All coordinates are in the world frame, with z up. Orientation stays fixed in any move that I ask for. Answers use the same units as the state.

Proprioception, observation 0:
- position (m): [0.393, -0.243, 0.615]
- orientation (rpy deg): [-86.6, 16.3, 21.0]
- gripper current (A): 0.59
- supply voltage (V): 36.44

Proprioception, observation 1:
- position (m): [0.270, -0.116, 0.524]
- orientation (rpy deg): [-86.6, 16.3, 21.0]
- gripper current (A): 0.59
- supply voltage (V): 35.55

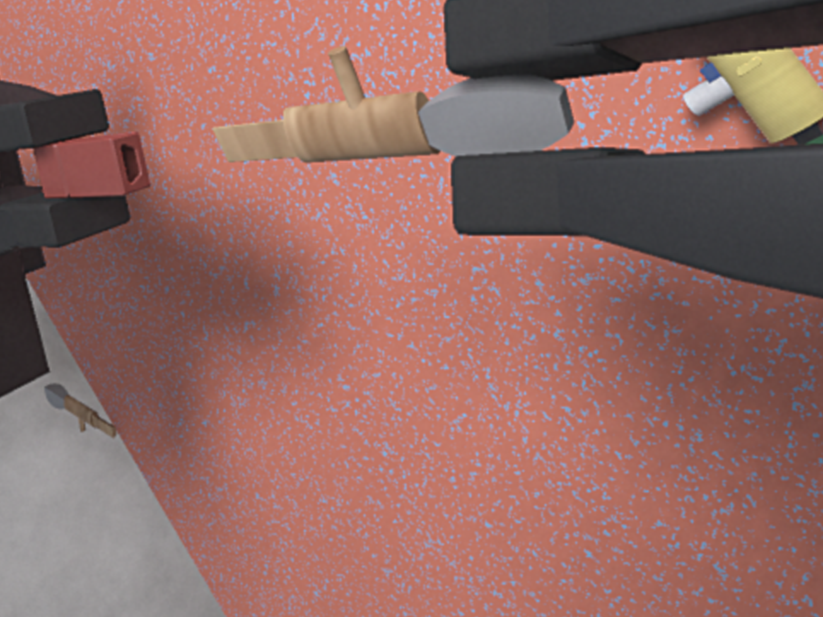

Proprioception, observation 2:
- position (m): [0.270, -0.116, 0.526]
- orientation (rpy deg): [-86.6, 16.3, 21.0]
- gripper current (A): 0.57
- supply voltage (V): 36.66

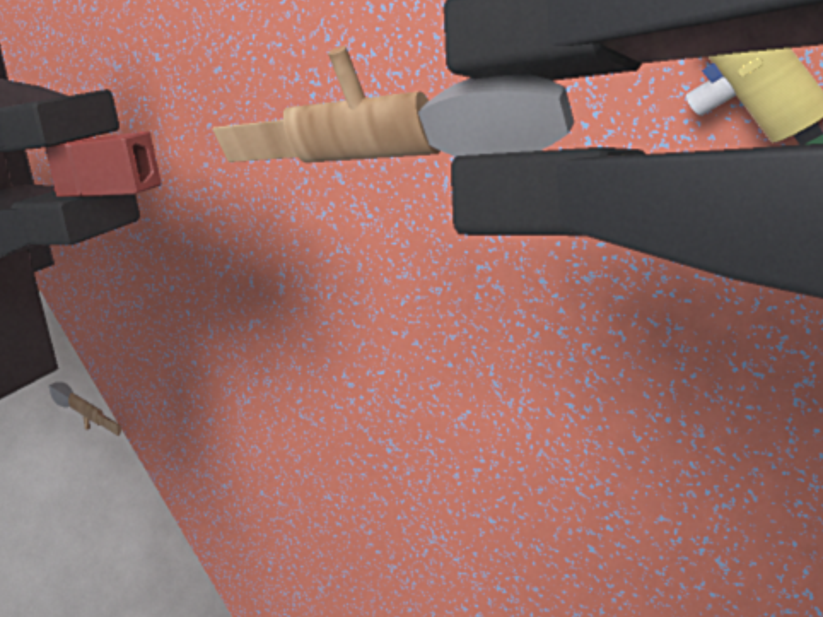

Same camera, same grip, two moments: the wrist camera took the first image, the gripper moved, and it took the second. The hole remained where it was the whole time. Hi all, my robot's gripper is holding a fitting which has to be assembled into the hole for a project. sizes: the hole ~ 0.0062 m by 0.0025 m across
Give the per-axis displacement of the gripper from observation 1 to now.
[0.000, 0.000, 0.002]
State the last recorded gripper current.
0.57 A
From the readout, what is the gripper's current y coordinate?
-0.116
